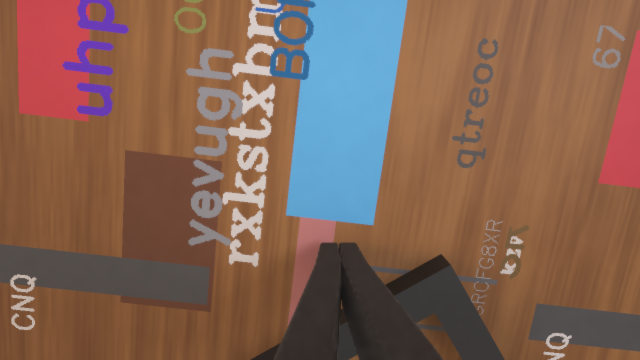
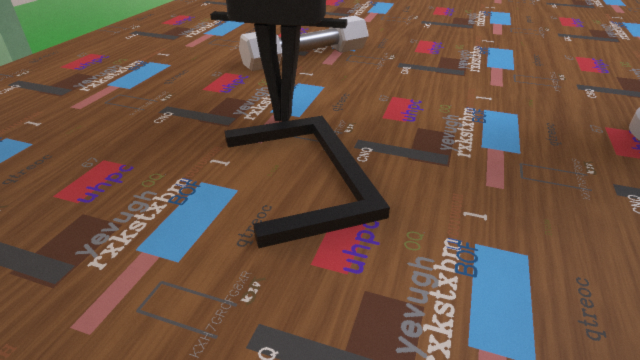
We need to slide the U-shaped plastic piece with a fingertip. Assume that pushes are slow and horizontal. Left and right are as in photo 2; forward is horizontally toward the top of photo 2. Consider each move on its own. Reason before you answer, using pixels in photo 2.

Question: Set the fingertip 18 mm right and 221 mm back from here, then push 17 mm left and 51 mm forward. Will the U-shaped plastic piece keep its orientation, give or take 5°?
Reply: Center of mass: (314, 165)
Path: (286, 273) to (268, 222)
Looking along the push, its line passes 57 mm left of the center of mass.
Pushing on the left turns it clockwise.
Answer: No

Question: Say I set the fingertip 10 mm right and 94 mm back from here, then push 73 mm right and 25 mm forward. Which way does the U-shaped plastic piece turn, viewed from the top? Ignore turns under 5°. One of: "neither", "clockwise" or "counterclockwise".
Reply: Center of mass: (314, 165)
Path: (286, 165) to (364, 151)
Looking along the push, its line passes 10 mm left of the center of mass.
Pushing on the left turns it clockwise.
Answer: clockwise

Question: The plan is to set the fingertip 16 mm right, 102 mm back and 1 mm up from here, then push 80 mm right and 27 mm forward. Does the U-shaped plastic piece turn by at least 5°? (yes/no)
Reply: Center of mass: (314, 165)
Path: (292, 169) to (378, 153)
The line of the push goes through the center of mass.
That leaves almost no lever to turn it.
Answer: no
